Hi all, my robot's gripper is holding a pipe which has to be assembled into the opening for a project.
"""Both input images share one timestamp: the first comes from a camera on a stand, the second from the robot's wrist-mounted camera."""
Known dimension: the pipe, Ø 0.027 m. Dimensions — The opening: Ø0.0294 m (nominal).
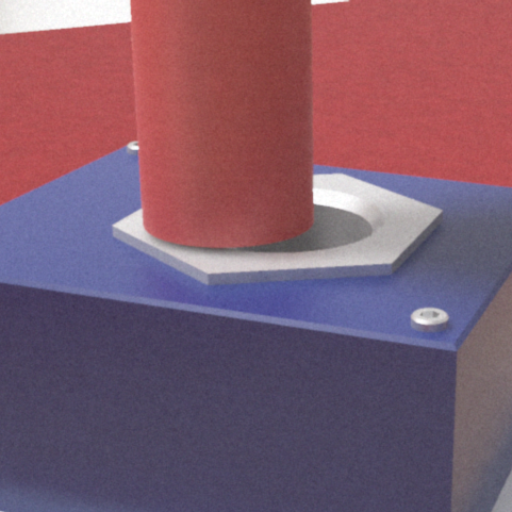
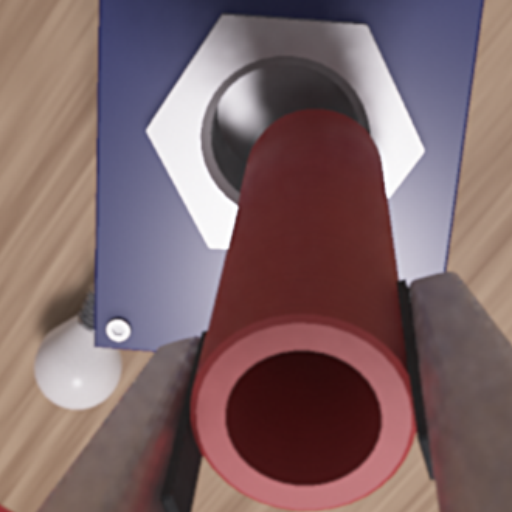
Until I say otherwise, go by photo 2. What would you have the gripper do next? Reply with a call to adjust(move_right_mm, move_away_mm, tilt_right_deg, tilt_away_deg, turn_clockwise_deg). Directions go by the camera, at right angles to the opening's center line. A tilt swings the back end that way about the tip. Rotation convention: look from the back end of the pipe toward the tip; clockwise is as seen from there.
adjust(-5.8, -7.0, 2, -1, 0)

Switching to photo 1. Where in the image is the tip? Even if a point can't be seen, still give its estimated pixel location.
(229, 221)

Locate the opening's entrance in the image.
(282, 217)

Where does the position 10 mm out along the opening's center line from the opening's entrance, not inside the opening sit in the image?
(281, 158)

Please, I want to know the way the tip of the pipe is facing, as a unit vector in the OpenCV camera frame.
[-0.03, 0.94, 0.34]

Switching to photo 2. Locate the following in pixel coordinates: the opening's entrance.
(285, 140)

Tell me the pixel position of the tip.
(315, 175)

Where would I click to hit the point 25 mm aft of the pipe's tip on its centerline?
(312, 221)

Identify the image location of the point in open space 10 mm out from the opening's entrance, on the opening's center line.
(284, 155)

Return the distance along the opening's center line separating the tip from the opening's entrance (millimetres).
1 mm

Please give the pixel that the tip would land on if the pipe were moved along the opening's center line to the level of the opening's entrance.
(315, 174)

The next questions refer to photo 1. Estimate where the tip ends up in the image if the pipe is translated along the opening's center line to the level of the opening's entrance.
(229, 224)
